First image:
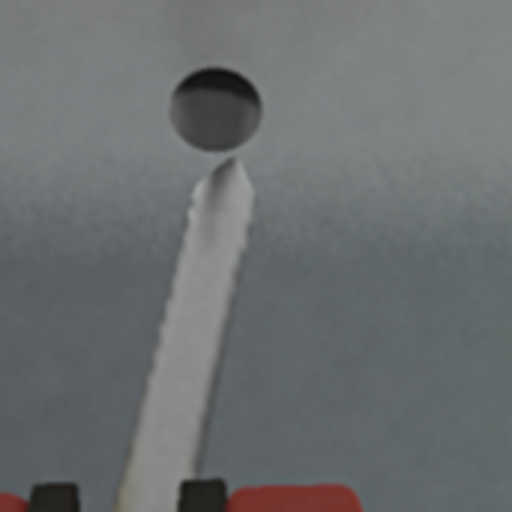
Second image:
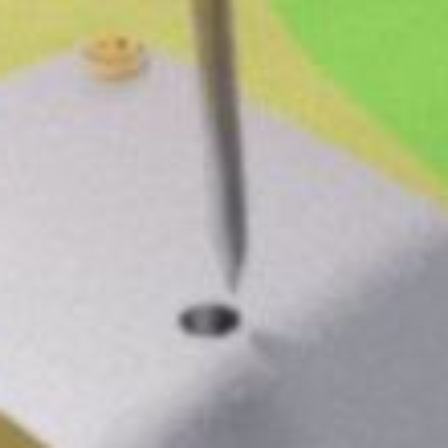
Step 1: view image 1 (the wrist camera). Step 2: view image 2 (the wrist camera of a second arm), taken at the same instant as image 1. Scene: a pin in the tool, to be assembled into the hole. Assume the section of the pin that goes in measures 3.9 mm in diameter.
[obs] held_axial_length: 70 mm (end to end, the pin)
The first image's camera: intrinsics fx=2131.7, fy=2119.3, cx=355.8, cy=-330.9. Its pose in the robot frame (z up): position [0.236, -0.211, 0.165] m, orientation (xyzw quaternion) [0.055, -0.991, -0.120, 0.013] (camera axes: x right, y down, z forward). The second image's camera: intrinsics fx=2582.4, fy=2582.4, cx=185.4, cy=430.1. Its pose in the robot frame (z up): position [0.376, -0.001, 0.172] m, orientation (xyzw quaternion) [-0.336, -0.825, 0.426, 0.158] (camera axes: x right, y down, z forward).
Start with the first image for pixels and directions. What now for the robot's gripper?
Swing the pin's rear end 3° to the right, pivoting on its tip. Move the pin 1.5 mm to the left and 1.8 mm nearer to the camera. Then guide it straight in.
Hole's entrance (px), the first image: (215, 110)
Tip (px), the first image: (234, 159)
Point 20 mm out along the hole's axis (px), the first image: (197, 266)
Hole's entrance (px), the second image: (210, 320)
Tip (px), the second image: (234, 292)
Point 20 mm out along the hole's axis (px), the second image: (205, 134)
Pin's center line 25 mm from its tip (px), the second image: (214, 58)
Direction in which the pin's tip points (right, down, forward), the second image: [0.08, 0.79, 0.61]
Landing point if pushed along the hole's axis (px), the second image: (234, 321)
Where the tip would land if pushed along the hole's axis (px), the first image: (236, 136)
